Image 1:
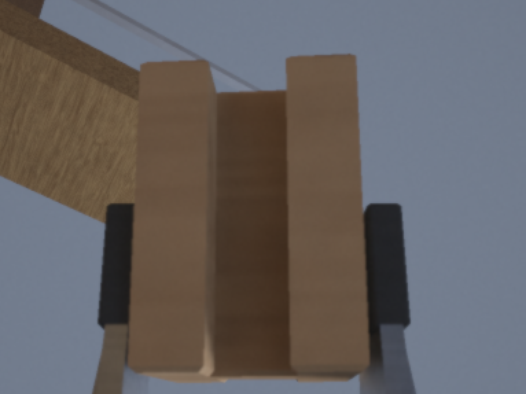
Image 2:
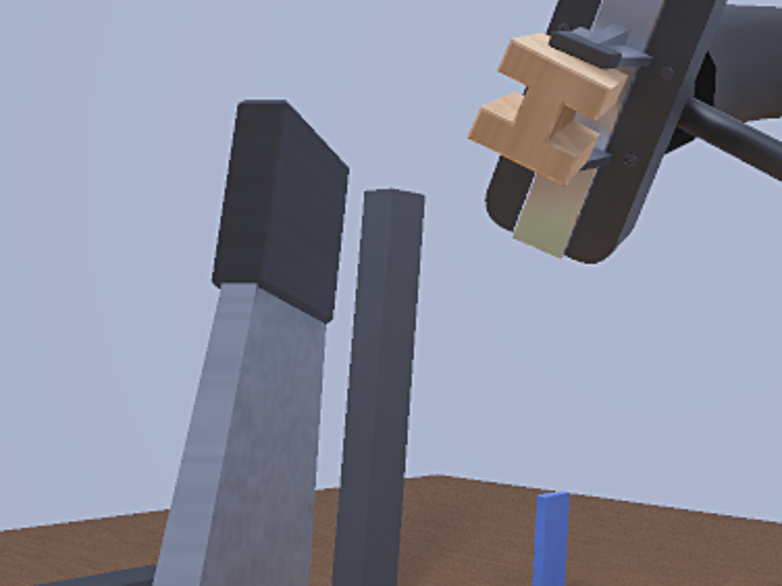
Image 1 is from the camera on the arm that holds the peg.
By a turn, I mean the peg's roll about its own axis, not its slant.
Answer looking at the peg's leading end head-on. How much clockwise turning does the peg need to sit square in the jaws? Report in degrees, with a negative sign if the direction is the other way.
-4.1
